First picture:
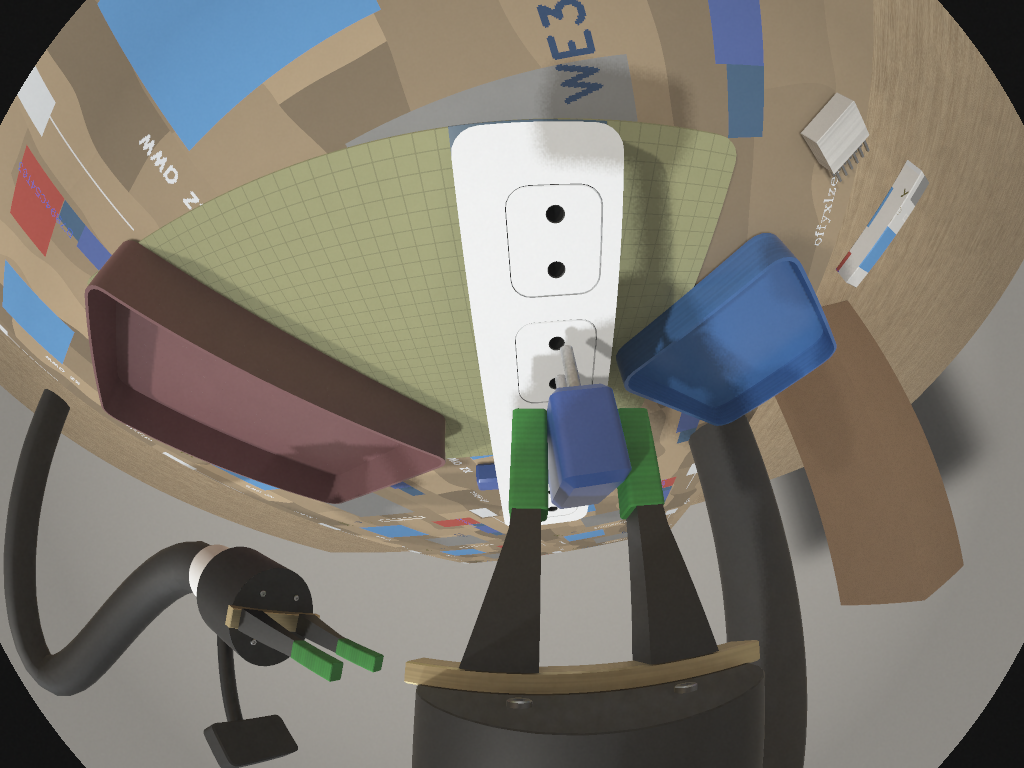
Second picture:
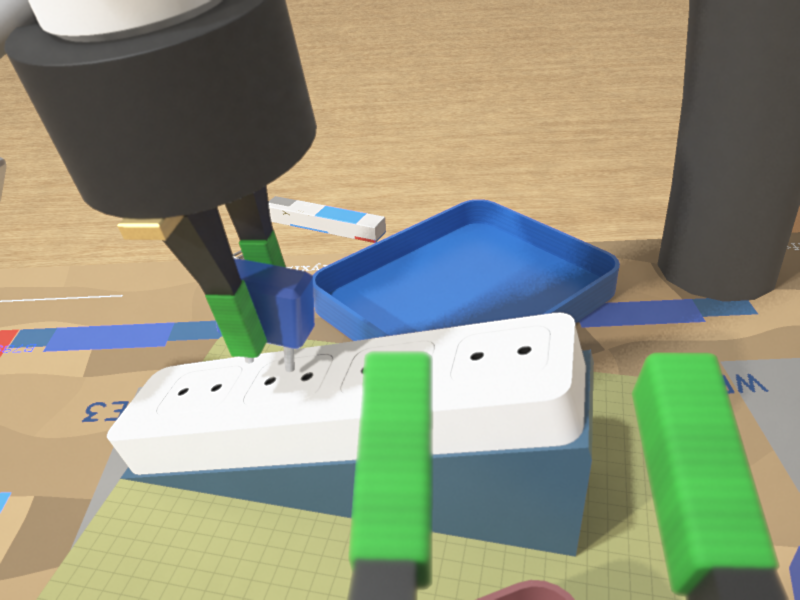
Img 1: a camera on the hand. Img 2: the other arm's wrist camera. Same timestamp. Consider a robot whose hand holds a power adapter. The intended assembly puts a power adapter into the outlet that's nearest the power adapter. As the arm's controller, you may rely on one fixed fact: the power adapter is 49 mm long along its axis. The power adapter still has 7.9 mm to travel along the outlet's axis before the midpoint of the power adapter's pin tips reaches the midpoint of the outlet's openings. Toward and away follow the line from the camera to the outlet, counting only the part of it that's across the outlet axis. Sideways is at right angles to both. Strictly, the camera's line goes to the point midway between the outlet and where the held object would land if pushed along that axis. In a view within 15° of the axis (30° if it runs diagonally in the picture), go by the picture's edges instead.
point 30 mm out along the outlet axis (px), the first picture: [572, 418]
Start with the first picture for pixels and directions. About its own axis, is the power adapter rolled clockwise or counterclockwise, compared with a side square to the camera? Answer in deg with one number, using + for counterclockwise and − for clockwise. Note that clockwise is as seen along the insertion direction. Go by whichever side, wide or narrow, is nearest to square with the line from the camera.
-13
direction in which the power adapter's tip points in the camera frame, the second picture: [-0.04, 0.81, 0.59]
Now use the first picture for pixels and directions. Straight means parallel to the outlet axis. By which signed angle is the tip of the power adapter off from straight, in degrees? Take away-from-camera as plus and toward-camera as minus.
-21°
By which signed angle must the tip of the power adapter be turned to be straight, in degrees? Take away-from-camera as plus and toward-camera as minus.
+21°
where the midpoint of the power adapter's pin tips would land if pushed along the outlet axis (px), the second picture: [277, 379]
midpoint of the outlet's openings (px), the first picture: [556, 364]
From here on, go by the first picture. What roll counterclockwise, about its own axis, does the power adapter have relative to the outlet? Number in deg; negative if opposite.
-1
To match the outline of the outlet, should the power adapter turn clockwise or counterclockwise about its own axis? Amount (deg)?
counterclockwise, 1°
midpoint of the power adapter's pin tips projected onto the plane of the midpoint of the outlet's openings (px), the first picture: [559, 350]
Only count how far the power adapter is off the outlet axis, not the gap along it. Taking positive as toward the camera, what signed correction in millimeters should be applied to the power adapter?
-5.7 mm
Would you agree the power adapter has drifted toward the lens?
Yes
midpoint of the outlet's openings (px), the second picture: [288, 378]
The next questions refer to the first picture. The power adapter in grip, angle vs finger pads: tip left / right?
left
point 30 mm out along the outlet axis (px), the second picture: [259, 324]
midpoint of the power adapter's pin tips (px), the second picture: [269, 365]
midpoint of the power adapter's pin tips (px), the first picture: [562, 362]
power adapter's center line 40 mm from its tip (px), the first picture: [583, 470]
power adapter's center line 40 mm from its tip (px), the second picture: [263, 290]
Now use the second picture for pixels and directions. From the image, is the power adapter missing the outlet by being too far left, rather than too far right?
Yes
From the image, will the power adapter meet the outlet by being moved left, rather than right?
No
